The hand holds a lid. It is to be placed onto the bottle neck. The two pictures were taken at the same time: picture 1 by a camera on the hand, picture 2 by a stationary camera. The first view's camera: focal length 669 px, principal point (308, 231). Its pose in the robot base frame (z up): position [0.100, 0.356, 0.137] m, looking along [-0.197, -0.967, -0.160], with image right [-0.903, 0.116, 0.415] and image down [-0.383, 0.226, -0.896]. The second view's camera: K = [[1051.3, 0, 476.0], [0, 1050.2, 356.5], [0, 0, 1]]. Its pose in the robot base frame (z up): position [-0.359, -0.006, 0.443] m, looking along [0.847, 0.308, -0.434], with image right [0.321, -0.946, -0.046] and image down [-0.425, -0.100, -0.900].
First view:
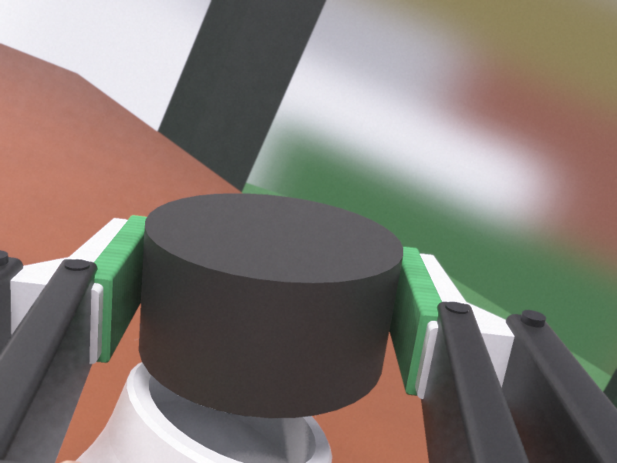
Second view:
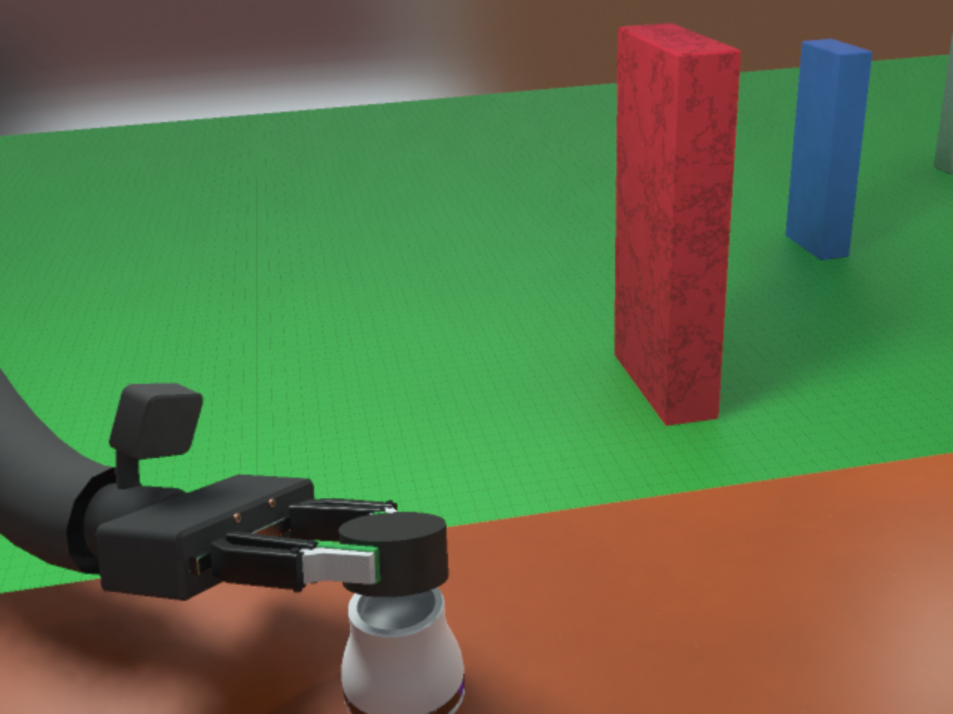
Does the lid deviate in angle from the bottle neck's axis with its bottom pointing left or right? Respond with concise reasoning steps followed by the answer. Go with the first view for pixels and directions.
Bottom at (262, 347)
30 mm back along its center line: (276, 232)
If it were straight, that would be at (313, 237)
The difference has a component of 35.9 px left
At about 4.28 px/mm, that's 35.9 / 4.28 = 8.4 mm
Its top leans asin(8.4 / 30) = 16° that way, so its bottom points right
Final answer: right

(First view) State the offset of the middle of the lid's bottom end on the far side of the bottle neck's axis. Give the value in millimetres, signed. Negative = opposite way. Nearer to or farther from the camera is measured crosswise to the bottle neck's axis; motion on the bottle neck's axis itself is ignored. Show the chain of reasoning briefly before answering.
The first view: bottom at (262, 347), bottle neck at (234, 410)
The second view: bottom at (395, 579), bottle neck at (396, 603)
Let g be the gap along the axis, d the offset away from the first view's camera, and s the offset to the right in the first view
s ≈ -0.2 mm
In the first view it looks 16.1 mm out along the axis: 0.9 g + 0.43 d = 16.1
In the second view it looks 1.1 mm across the axis (right is positive): 0.78 d - 0.62 s = 1.1
Solving: g = 17.3 mm, d = 1.3 mm
Final answer: +1.3

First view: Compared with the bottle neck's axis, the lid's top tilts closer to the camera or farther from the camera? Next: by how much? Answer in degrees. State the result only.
10° closer
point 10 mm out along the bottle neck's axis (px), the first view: (250, 375)
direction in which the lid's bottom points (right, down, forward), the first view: [-0.13, 0.94, 0.32]
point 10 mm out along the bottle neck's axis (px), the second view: (394, 589)
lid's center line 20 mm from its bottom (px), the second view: (393, 544)
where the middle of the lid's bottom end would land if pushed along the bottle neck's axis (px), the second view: (398, 604)
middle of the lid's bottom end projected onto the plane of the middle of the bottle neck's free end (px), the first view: (234, 407)
